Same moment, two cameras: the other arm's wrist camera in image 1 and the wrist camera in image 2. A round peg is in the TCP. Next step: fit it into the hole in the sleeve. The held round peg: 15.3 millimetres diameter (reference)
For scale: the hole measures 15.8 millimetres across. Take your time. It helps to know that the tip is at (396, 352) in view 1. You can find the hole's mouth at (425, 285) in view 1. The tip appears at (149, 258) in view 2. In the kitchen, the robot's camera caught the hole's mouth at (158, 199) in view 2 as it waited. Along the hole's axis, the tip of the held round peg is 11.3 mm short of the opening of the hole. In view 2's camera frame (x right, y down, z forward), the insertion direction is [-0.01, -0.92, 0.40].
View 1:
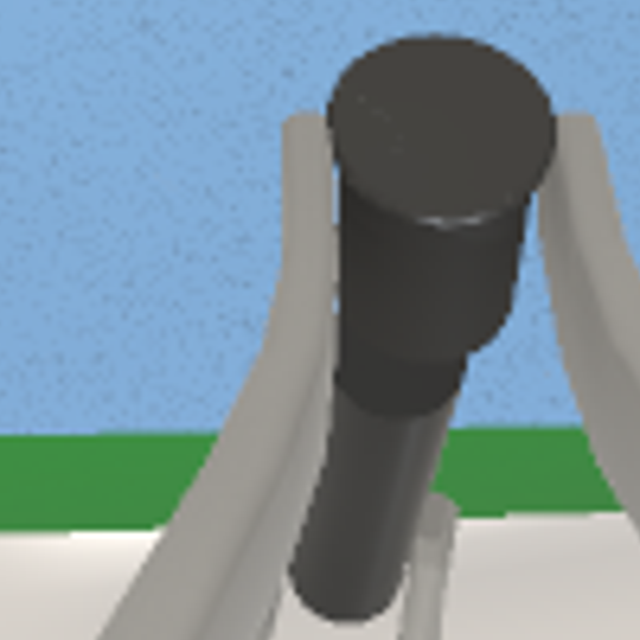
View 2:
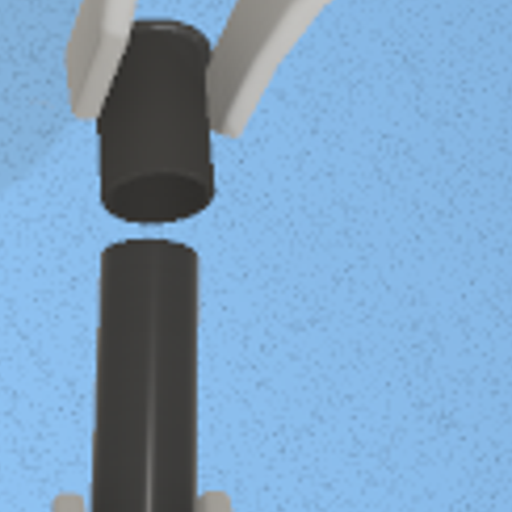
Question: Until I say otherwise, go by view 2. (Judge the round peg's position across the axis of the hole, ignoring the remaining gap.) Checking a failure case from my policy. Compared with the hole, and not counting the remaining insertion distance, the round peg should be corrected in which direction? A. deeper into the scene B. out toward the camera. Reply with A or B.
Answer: A

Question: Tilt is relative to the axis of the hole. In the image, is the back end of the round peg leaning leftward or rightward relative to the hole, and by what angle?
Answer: Leftward, 4.8°

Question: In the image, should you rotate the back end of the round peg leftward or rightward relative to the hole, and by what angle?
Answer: Rightward, 4.8°

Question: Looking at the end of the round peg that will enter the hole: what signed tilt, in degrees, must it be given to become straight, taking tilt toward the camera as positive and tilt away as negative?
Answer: -2.0°

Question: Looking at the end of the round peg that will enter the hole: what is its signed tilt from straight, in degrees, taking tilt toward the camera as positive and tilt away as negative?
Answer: 2.0°

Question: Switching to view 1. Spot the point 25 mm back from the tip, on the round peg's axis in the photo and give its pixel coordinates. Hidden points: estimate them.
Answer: (372, 452)

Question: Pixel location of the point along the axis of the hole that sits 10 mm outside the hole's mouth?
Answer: (419, 336)

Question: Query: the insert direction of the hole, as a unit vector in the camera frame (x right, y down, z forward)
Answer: [-0.01, -0.71, -0.71]

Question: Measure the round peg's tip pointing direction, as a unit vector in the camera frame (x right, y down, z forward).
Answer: [0.06, -0.66, -0.75]

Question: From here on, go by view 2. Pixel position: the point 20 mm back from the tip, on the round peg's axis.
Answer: (146, 380)

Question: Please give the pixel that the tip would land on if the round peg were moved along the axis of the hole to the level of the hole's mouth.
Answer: (145, 194)

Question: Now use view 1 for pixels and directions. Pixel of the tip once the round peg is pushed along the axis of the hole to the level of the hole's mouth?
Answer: (400, 294)
